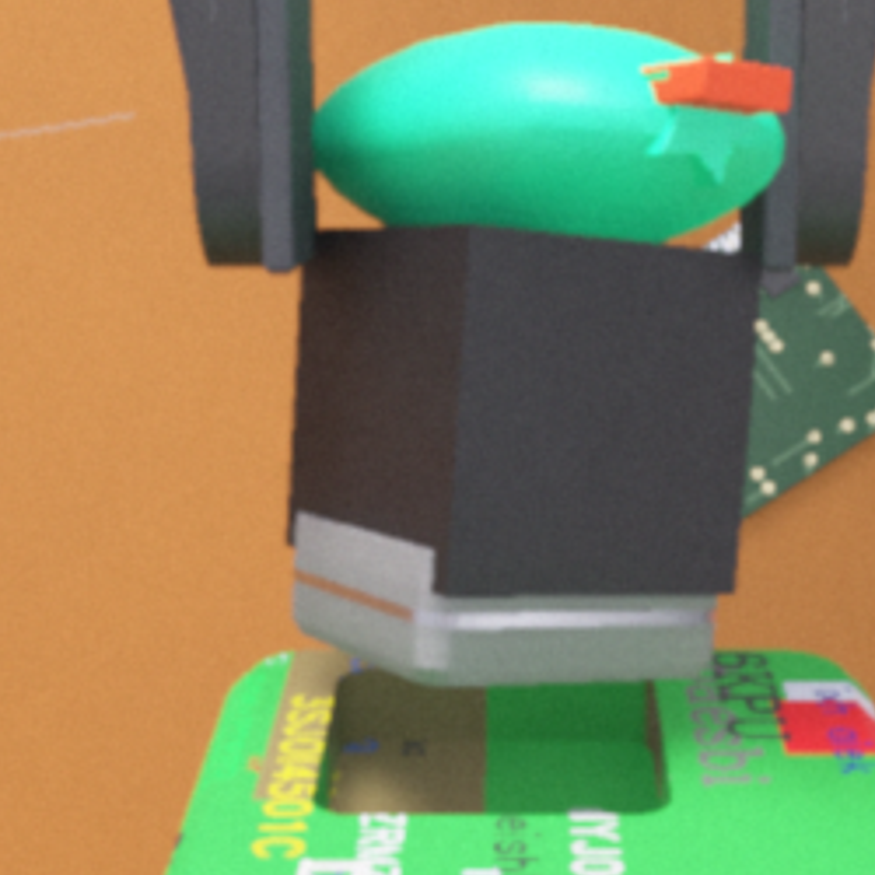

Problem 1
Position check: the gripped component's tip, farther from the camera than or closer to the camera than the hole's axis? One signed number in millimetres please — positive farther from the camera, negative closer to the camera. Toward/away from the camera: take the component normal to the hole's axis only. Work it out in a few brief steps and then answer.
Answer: Tip at [495, 652], hole at [493, 736]
Gap along the axis ≈ 4.9 mm
Pushed straight in, it lands at [496, 708]
Its miss has a component of 27.7 px farther from the camera
Scale that way ≈ 5.35 px/mm
Offset = 27.7 / 5.35 = 5.2 mm
Final answer: 5.2
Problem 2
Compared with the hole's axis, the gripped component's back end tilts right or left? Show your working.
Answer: Tip at [495, 652]
30 mm back along its center line: [521, 272]
If it were straight, that would be at [493, 279]
The difference has a component of 28.9 px right
At about 13.18 px/mm, that's 28.9 / 13.18 = 2.2 mm
Its back end leans asin(2.2 / 30) = 4° that way, so its tip points left
Final answer: Right
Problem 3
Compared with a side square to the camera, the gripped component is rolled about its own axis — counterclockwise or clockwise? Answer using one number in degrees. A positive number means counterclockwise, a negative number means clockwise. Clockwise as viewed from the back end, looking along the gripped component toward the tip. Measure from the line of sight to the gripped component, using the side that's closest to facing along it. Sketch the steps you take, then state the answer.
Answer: Across its tip, its midline runs from [354, 656] to [626, 649]
Square to the camera, that would run from [340, 642] to [650, 663]
So it's rolled about 30° counterclockwise
Final answer: 30
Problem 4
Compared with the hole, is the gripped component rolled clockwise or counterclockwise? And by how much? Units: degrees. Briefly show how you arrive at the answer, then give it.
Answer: Across its tip, its midline runs from [354, 656] to [626, 649]
Matched to the hole, that would run from [340, 642] to [650, 663]
So it's rolled about 29° counterclockwise
Final answer: 29° counterclockwise
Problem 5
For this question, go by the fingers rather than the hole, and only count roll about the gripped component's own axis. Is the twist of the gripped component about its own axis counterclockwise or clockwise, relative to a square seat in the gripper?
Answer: Counterclockwise
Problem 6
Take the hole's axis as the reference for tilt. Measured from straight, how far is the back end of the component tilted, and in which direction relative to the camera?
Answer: 14°, away from the camera
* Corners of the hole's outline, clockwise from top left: [339, 668], [652, 668], [675, 815], [307, 815]
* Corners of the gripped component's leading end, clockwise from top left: [290, 629], [550, 624], [713, 677], [428, 687]
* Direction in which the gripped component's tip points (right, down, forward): [-0.07, 0.99, 0.13]
